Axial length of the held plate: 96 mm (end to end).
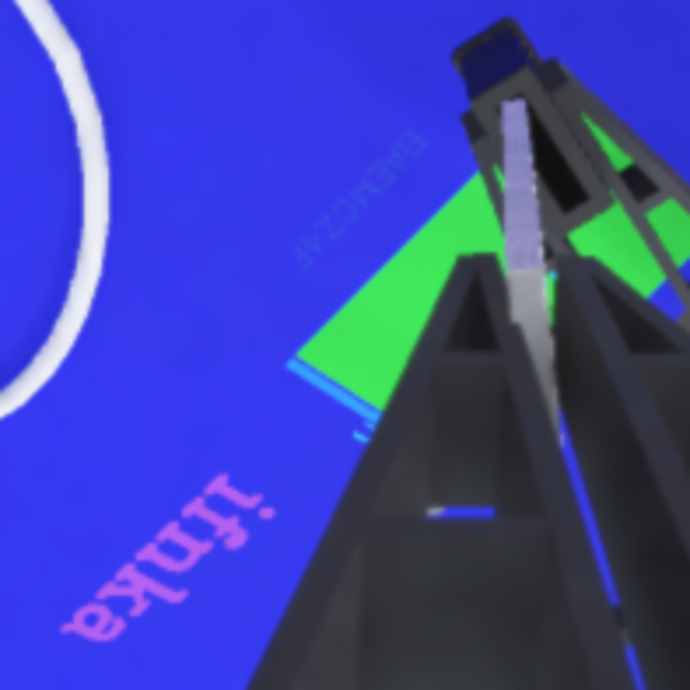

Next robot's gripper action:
Swing the held plate's tail end 4 deg right and 3 deg toward the bottom of the picture, pivoting on its leading end. Roll it 25 deg counterclockwise, as seen from its tail end. Shift the held plate 4.2 mm right. Then slide it straight in.

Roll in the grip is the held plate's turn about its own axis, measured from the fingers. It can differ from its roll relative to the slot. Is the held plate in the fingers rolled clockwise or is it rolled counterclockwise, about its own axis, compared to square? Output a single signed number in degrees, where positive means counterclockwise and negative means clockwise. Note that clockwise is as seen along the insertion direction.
9

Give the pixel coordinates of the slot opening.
[543, 154]

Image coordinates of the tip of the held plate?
[521, 161]

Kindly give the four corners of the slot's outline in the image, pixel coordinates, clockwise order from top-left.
[494, 108], [522, 91], [591, 199], [564, 215]

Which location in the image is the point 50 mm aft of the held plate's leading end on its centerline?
[527, 243]

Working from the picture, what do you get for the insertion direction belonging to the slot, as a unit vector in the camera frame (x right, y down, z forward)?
[0.05, -0.30, 0.95]

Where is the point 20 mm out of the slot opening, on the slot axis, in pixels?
[556, 187]

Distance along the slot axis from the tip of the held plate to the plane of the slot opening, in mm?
Hard to tell from nearly end-on: roughly 0 to 12 mm. A look from the side would settle it.

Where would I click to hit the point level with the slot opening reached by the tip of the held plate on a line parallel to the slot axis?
[517, 149]
